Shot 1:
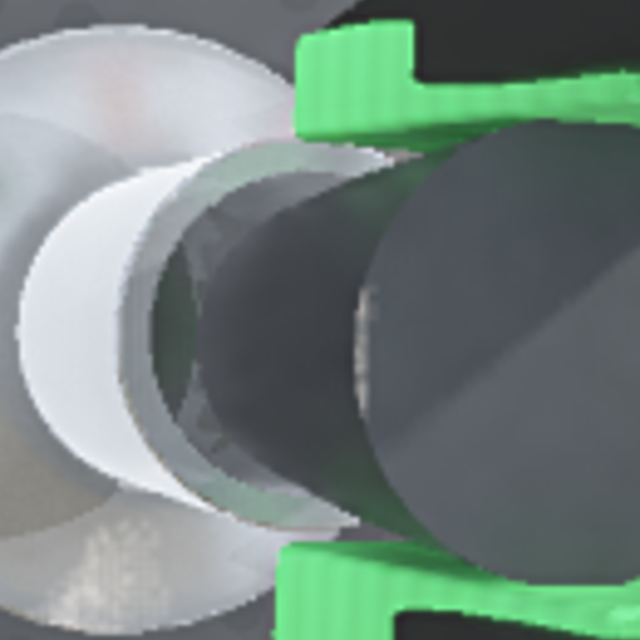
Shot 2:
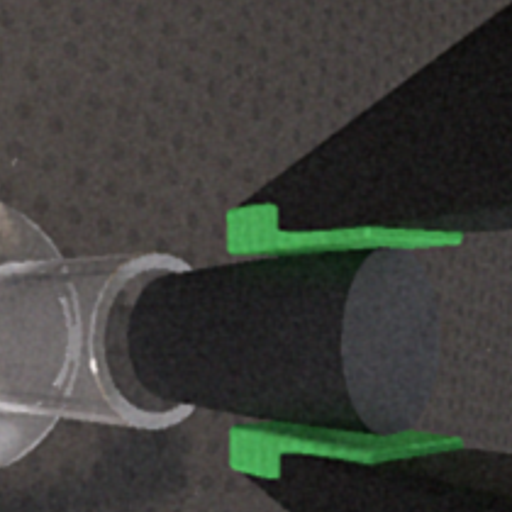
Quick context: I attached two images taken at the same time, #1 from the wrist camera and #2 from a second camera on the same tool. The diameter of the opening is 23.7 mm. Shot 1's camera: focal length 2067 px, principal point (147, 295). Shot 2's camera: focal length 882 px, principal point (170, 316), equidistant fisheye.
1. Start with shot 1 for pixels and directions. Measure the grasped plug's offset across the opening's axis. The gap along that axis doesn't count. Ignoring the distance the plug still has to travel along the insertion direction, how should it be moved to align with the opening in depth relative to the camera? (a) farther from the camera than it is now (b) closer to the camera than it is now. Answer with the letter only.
b
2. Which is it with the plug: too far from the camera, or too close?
Too far from the camera, 1 mm.
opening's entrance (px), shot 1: (308, 333)
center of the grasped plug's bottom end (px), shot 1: (335, 343)
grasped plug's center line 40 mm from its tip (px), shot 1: (578, 352)
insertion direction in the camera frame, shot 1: [-0.23, 0.01, 0.97]
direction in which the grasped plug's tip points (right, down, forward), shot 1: [-0.23, 0.01, 0.97]
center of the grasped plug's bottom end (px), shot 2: (175, 337)
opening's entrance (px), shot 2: (160, 340)
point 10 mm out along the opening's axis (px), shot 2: (204, 341)
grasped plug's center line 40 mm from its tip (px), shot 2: (393, 340)
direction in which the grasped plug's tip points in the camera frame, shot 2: [-0.70, 0.00, 0.72]
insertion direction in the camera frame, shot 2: [-0.70, 0.00, 0.72]
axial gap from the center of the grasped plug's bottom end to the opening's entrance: 4 mm
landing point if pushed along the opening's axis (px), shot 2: (157, 336)
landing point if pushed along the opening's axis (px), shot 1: (316, 342)
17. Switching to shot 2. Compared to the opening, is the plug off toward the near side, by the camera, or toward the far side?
Toward the near side, 1 mm.
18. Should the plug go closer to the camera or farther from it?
Farther
